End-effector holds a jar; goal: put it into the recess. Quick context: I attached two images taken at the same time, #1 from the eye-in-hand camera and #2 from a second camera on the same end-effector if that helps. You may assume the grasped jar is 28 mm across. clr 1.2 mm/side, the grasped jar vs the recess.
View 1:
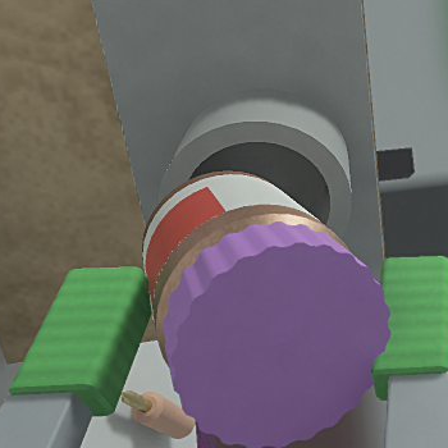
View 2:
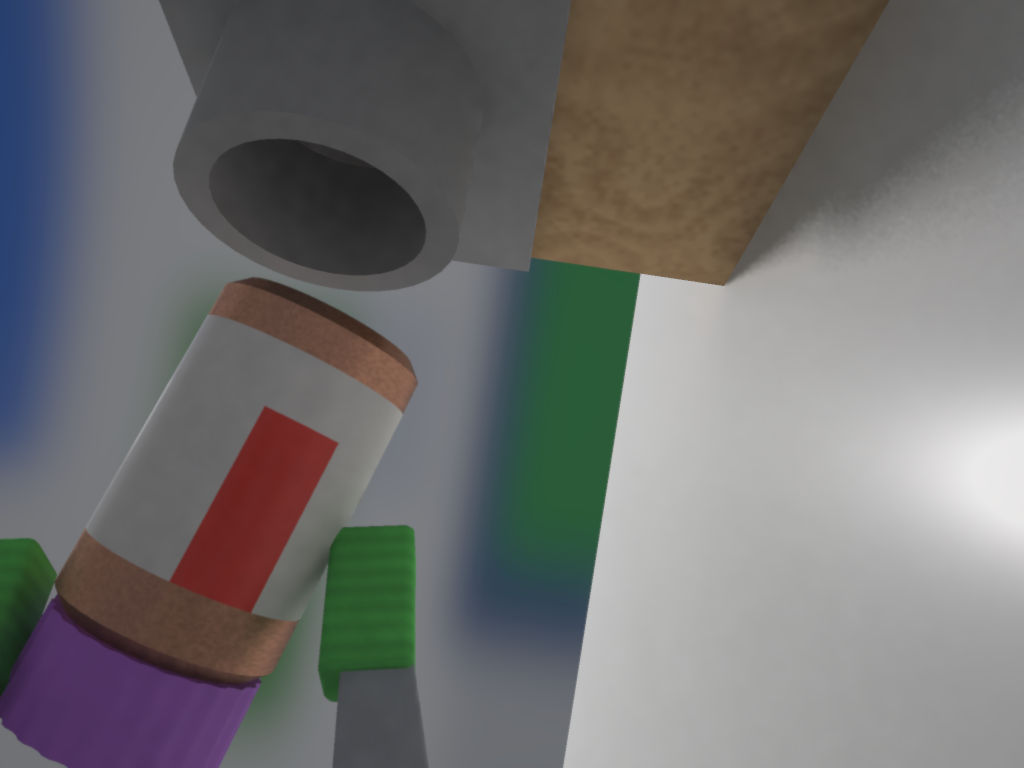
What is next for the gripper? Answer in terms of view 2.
Tilt the jar's tail end 13° right and 17° to the near side, pivoting on its leading end. Shift the jar 5.2 mm left. Then push it straight in.
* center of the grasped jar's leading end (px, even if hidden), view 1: (223,239)
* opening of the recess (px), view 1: (259,205)
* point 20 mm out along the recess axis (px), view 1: (250,251)
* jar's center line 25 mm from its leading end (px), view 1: (246,275)
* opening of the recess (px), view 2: (319,215)
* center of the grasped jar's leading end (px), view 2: (330,324)
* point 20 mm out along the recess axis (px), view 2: (284,338)
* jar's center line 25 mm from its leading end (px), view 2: (239,494)
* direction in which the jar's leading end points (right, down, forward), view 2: [0.42, -0.88, 0.21]
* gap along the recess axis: 16.3 mm
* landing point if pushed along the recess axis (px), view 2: (356,226)
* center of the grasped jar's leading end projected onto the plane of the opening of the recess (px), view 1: (233,202)
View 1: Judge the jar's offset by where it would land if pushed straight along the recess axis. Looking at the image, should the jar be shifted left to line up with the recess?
No
